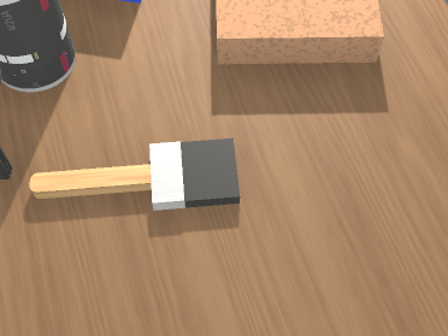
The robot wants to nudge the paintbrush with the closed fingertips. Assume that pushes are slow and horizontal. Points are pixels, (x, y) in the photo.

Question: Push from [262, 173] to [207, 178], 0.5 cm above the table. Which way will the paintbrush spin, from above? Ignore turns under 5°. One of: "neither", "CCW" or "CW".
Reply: neither
